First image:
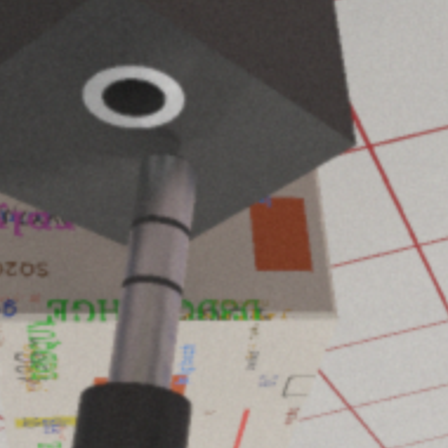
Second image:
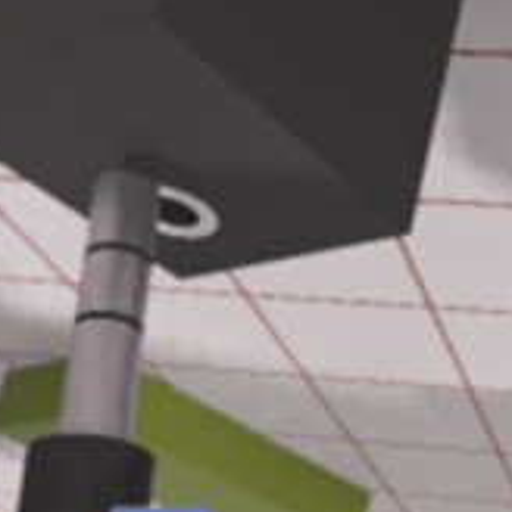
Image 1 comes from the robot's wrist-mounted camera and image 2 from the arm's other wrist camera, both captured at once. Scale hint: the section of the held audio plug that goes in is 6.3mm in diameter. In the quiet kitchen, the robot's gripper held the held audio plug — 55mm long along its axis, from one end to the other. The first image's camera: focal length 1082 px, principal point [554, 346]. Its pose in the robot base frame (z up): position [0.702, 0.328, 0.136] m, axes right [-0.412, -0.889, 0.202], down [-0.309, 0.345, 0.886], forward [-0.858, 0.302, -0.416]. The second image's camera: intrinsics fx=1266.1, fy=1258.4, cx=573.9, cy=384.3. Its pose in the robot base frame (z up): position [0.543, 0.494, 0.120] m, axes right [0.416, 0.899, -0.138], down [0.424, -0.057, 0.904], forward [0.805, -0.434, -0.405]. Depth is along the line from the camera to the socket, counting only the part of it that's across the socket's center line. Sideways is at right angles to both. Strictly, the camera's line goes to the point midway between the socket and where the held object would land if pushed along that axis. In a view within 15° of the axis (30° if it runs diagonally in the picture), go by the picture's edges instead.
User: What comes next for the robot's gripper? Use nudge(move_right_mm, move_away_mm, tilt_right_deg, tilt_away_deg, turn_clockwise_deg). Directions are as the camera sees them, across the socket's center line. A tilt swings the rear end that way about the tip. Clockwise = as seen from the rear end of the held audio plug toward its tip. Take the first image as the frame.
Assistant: nudge(-3.4, -8.7, 9, -3, 0)
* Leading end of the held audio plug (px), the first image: [169, 163]
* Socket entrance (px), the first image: [134, 97]
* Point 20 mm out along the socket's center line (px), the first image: [142, 252]
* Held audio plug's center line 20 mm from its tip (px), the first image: [148, 316]
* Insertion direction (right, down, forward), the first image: [-0.20, -0.89, 0.42]
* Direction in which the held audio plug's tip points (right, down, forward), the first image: [-0.03, -0.91, 0.42]
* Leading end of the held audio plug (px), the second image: [129, 181]
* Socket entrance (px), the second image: [169, 211]
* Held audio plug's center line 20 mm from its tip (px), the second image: [105, 358]
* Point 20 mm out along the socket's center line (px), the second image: [117, 376]
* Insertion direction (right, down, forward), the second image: [0.14, -0.90, 0.40]
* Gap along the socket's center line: 2 mm
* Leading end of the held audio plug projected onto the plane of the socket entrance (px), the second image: [135, 161]
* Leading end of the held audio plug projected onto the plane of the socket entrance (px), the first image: [168, 147]
